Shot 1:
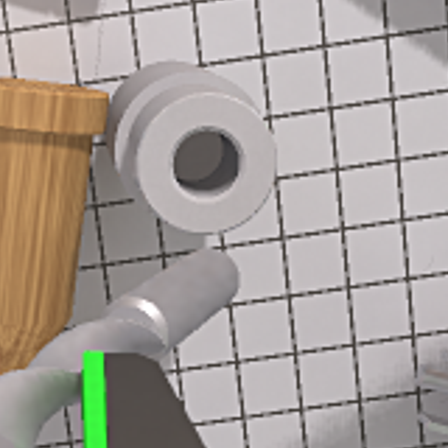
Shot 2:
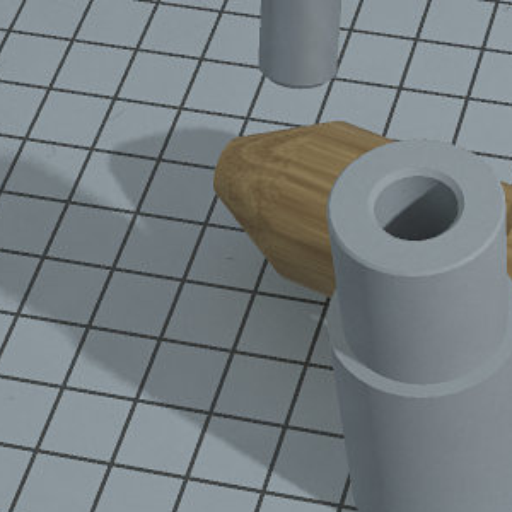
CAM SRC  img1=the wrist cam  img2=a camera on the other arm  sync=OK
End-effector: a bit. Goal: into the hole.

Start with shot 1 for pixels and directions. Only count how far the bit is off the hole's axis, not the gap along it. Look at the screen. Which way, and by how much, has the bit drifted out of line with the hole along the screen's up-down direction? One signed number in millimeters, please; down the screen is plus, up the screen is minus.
+14.2 mm
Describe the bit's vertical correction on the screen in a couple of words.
Move it up
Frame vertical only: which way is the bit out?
Toward the bottom
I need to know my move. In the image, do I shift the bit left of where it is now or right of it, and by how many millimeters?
Right of it, 0.9 mm
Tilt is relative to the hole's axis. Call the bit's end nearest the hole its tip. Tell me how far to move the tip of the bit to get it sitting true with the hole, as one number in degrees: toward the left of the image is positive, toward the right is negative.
21°
